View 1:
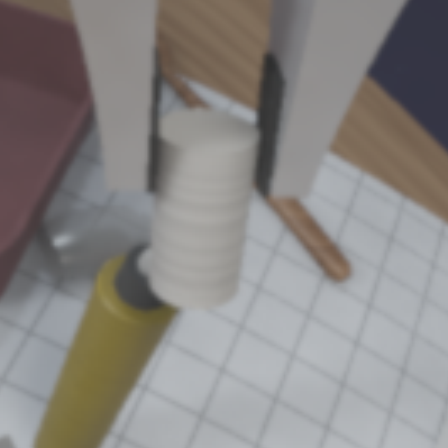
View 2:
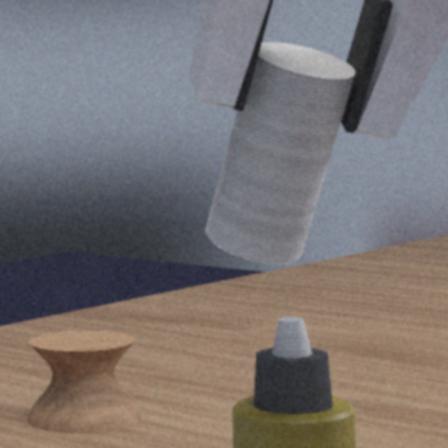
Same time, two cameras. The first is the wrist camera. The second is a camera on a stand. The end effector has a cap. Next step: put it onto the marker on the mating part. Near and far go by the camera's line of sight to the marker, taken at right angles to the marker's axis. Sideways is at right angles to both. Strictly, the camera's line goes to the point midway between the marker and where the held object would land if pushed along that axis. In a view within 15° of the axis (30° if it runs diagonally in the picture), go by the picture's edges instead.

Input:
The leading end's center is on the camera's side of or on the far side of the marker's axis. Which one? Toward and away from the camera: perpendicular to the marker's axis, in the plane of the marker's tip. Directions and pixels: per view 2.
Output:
far side
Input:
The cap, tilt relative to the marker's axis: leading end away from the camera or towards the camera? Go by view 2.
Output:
away
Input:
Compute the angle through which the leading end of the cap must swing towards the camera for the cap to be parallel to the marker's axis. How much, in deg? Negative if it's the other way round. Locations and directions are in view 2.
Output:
+15
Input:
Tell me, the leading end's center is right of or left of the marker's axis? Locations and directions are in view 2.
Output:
left
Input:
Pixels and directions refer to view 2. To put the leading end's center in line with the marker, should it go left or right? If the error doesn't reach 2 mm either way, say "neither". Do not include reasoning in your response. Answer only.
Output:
right
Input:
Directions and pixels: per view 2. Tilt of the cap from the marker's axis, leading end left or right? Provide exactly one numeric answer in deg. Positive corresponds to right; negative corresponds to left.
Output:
-16
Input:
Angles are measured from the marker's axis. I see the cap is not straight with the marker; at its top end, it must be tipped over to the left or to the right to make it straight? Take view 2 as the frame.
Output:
It must be tipped to the left.
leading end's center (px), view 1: (194, 283)
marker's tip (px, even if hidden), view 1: (160, 250)
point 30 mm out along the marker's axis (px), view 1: (212, 147)
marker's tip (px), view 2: (291, 319)
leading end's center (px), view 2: (253, 242)
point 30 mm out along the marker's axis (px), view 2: (286, 118)
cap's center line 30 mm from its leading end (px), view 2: (302, 65)
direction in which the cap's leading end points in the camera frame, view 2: [-0.18, 0.91, 0.37]
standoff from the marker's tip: 9.9 mm
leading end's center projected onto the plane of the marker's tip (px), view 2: (254, 304)
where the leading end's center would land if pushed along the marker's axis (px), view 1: (177, 312)
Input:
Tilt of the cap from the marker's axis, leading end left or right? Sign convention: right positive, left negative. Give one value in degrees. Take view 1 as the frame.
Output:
+19
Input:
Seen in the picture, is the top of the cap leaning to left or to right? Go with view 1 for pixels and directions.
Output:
left
